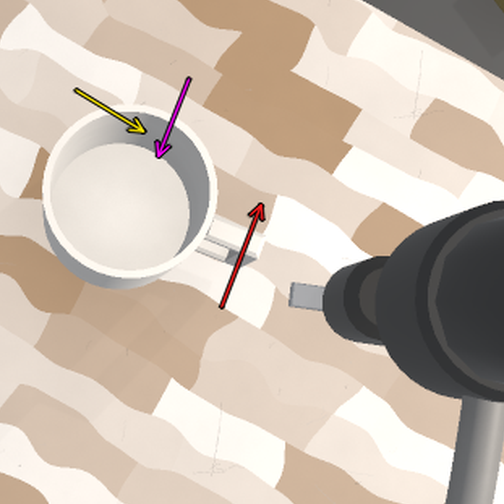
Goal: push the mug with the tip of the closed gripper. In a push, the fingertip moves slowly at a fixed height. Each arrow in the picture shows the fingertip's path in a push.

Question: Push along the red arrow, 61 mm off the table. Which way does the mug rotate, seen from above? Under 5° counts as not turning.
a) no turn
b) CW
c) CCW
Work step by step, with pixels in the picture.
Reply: The push goes from [221, 306] to [260, 205].
In the picture, it goes mostly up.
The center of mass is at [134, 208]. Projected to the push's height, it's at [137, 204].
The push's line passes right of the center of mass.
Pushing up, right of the center of mass, turns it counterclockwise.
Answer: c
